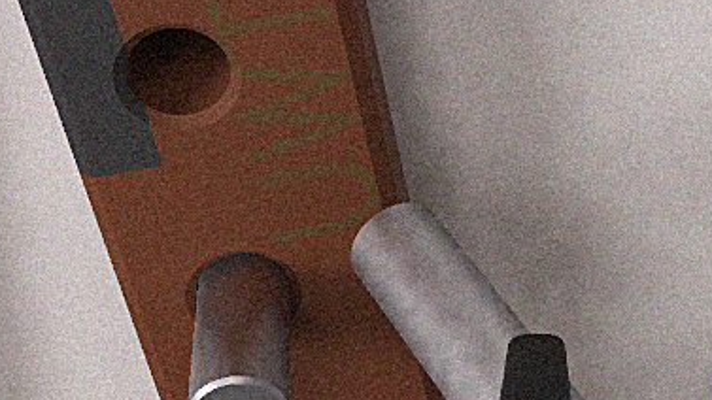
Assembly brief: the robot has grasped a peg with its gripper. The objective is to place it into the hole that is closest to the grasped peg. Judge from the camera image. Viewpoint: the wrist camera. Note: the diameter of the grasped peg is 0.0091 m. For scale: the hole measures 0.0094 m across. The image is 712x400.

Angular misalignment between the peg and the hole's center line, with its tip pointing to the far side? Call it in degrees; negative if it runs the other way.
-3
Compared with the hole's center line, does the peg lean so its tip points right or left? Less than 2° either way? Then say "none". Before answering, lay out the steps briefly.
Tip at [392, 239]
20 mm back along its center line: [495, 375]
If it were straight, that would be at [405, 383]
The difference has a component of 93.1 px right
At about 11.88 px/mm, that's 93.1 / 11.88 = 7.8 mm
Its back end leans asin(7.8 / 20) = 23° that way, so its tip points left
Answer: Left
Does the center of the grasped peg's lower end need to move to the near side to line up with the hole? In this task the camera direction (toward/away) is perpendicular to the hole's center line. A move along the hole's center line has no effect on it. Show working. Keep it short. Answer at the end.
Tip at [392, 239], hole at [177, 78]
Gap along the axis ≈ 7.9 mm
Pushed straight in, it lands at [388, 191]
Its miss has a component of 113.1 px to the far side
Scale that way ≈ 8.84 px/mm
Offset = 113.1 / 8.84 = 12.8 mm
Answer: Yes
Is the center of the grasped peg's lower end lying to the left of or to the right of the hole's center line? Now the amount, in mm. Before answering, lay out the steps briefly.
Tip at [392, 239], hole at [177, 78]
Gap along the axis ≈ 7.9 mm
Pushed straight in, it lands at [388, 191]
Its miss has a component of 211.6 px right
Scale that way ≈ 10.74 px/mm
Offset = 211.6 / 10.74 = 19.7 mm
Answer: Right, 19.7 mm
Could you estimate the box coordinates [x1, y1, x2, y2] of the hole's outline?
[125, 33, 230, 120]
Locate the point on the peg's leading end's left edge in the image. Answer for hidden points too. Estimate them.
[352, 251]
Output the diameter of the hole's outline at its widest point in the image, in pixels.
106 px
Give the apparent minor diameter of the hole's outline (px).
87 px
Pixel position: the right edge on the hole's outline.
[230, 78]
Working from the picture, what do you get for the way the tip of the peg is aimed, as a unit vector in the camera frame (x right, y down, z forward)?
[-0.54, -0.50, 0.68]
